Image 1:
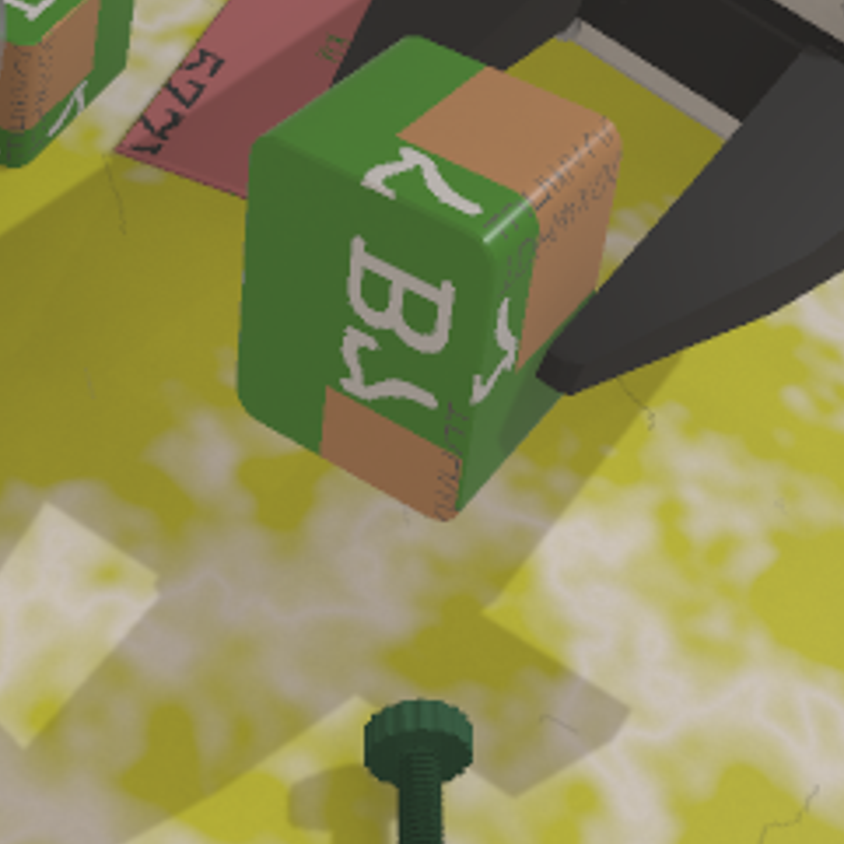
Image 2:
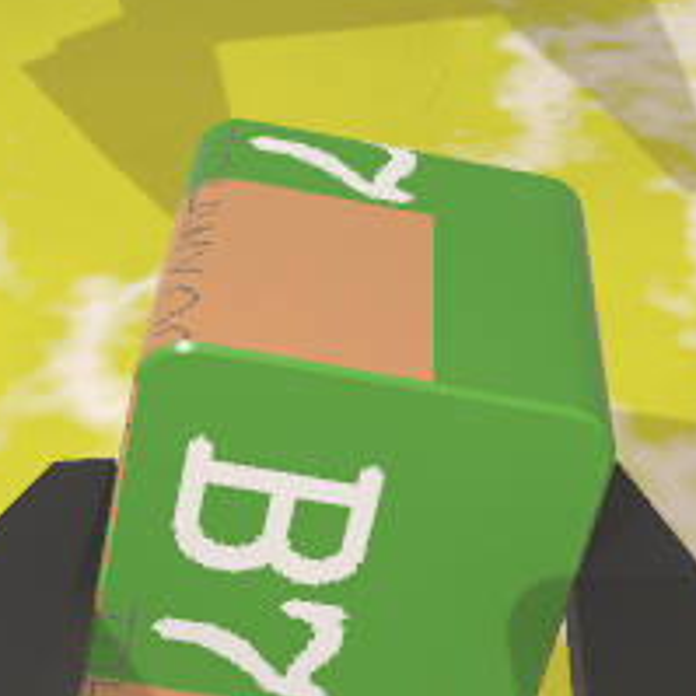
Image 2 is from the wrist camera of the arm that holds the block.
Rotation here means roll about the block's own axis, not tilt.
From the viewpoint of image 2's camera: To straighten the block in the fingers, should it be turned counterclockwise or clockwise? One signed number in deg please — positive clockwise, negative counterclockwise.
-12
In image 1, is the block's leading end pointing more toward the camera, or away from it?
toward
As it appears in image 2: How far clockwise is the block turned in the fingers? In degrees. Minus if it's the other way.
+12
